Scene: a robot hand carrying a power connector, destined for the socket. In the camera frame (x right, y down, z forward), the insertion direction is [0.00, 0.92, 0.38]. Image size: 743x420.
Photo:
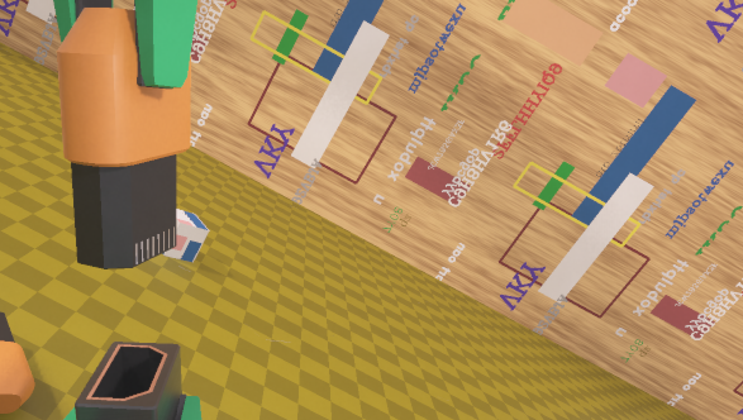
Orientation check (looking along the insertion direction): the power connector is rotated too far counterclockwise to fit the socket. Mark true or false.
False
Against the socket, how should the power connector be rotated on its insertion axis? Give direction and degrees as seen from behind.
Anticlockwise 21°
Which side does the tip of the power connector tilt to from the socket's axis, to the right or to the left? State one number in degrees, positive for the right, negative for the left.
-2
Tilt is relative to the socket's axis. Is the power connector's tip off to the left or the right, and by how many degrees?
The left, 2°
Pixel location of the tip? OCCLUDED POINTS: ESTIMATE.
x=134, y=252
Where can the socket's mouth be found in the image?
x=131, y=370
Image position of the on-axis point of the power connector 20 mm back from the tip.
x=131, y=136
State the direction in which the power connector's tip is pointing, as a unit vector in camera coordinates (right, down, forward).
[-0.04, 0.92, 0.39]
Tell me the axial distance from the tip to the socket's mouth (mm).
23.5
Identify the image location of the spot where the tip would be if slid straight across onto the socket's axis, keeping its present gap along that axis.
x=123, y=253
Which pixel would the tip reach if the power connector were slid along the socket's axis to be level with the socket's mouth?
x=142, y=370
